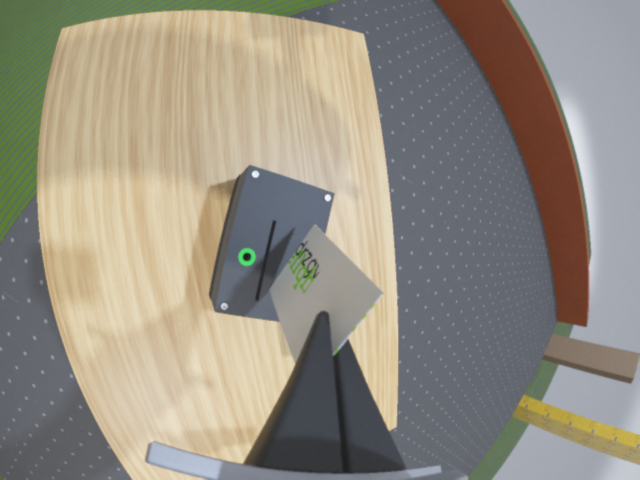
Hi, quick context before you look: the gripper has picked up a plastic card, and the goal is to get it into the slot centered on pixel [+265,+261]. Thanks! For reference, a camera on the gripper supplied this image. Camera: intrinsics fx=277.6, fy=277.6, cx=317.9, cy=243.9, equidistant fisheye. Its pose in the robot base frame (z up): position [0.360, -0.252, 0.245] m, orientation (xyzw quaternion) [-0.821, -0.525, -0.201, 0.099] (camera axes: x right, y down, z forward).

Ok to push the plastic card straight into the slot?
No. Tilt the plastic card's rear end 20 degrees toward the top of the picture, pivoting on its leading end. Twist it 15 degrees anticlockwise, as seen from its rear end. Move the plastic card 7.3 mm toward the bottom of the picture and 13.8 mm nearer to the camera. Then guide it straight in.

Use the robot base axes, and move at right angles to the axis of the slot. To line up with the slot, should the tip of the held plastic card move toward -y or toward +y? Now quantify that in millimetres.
-y, 15.0 mm

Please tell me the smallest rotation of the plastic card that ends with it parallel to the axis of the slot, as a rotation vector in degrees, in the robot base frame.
[-13, -14, 0]

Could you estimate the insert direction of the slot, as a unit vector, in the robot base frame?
[0.00, 0.00, -1.00]

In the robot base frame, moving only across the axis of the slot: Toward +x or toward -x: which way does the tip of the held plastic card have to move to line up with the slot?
-x

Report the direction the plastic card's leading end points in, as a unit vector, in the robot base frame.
[-0.25, 0.22, -0.94]

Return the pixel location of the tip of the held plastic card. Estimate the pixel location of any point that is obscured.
(291, 258)

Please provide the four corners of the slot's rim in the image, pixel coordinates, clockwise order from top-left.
(272, 220), (276, 221), (258, 301), (254, 300)

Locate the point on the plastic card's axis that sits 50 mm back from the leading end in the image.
(314, 298)

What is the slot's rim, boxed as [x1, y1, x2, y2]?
[254, 220, 276, 301]

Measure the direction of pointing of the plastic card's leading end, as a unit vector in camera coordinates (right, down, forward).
[-0.32, -0.36, 0.88]

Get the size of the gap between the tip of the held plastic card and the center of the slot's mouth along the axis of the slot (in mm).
9.0 mm

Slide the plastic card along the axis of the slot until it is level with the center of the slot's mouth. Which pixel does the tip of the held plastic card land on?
(286, 256)

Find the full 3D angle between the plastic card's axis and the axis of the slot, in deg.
20 degrees
